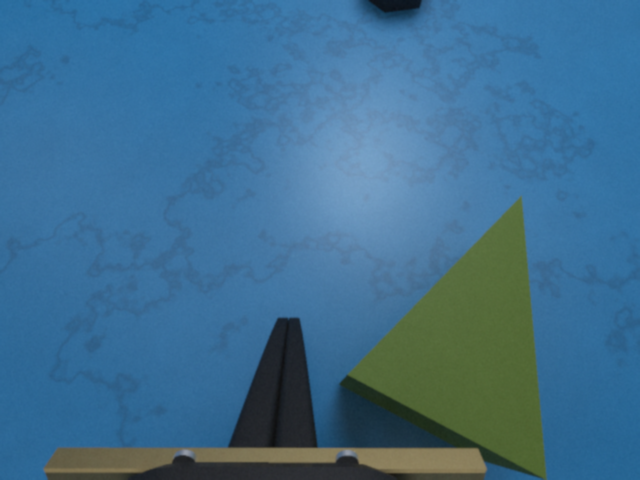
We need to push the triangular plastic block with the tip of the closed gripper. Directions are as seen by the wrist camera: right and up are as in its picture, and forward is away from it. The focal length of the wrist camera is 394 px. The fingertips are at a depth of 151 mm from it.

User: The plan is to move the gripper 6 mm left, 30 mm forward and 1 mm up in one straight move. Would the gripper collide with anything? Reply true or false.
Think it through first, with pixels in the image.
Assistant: Path of the gripper's tip: [288, 321] to [280, 305]
Height above the table: 14 mm to -13 mm
After 15 mm, a finger hits the table at [286, 316].
Answer: true

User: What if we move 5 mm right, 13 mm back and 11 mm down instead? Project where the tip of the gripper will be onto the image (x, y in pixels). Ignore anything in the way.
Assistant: [301, 360]
